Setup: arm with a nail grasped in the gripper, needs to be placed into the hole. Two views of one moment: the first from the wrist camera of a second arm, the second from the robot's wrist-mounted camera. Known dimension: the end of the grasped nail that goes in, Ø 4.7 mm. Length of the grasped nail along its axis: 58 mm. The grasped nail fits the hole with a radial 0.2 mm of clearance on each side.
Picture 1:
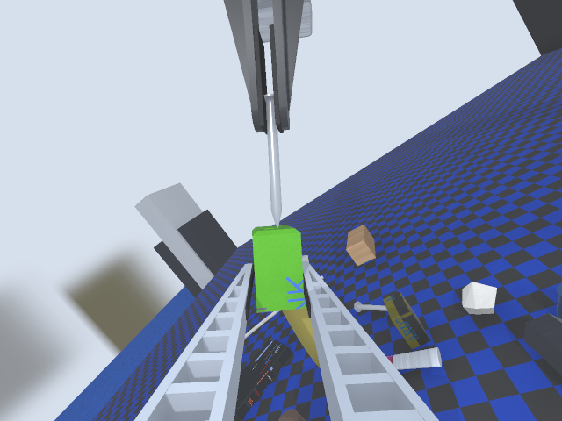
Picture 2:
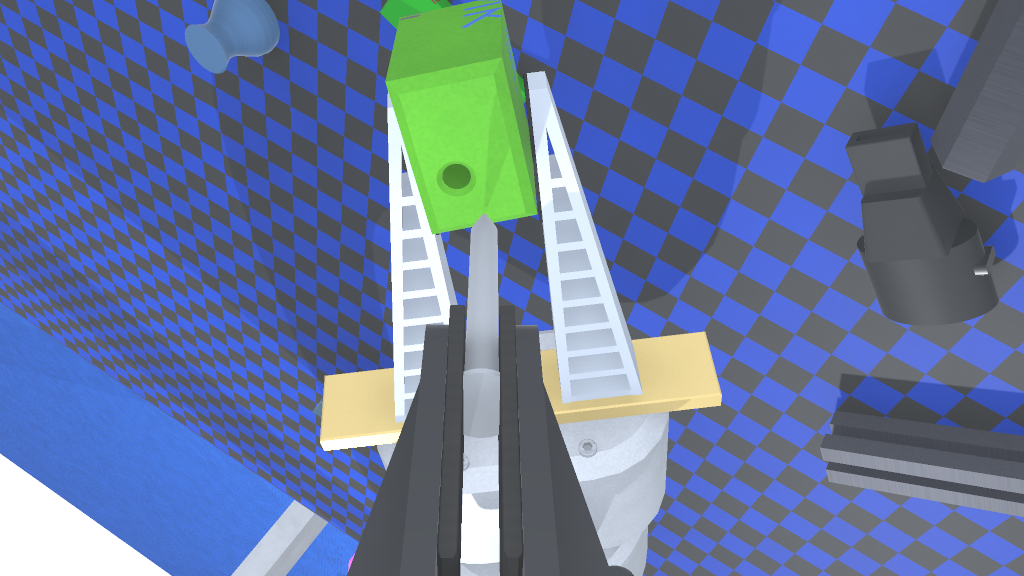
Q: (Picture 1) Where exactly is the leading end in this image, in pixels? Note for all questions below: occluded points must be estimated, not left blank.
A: (277, 227)

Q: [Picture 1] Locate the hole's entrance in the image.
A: (268, 228)

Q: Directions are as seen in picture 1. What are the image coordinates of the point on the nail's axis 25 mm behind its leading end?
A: (274, 171)

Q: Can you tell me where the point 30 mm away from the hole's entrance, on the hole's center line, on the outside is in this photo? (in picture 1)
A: (264, 163)

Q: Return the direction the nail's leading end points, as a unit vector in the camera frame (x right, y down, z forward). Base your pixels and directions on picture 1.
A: [0.05, 0.99, -0.10]

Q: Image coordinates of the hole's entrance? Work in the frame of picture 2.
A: (456, 179)

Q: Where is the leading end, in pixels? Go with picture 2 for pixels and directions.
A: (484, 215)

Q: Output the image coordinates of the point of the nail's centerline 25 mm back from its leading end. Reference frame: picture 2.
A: (483, 281)

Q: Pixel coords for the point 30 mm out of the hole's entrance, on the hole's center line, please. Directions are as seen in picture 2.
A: (451, 273)

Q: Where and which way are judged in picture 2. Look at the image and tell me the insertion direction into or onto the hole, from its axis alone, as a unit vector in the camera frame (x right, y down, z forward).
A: [-0.02, -0.58, 0.82]

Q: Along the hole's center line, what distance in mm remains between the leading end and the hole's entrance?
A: 1 mm

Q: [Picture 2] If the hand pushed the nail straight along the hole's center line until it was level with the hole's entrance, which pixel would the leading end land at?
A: (484, 213)

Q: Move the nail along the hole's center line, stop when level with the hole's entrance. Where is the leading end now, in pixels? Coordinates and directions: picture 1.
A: (277, 229)

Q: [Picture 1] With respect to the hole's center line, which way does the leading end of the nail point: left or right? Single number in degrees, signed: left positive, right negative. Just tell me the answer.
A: 1

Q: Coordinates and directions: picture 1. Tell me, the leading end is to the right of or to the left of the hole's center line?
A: Right

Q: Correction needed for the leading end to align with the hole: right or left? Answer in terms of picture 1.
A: Left

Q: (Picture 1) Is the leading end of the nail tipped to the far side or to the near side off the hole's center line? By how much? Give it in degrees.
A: Near side, 6°

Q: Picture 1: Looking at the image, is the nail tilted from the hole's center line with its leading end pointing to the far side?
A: No

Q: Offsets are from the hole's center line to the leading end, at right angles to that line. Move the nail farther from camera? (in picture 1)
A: Yes

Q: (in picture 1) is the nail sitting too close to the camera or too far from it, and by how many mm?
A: too close to the camera, 8 mm
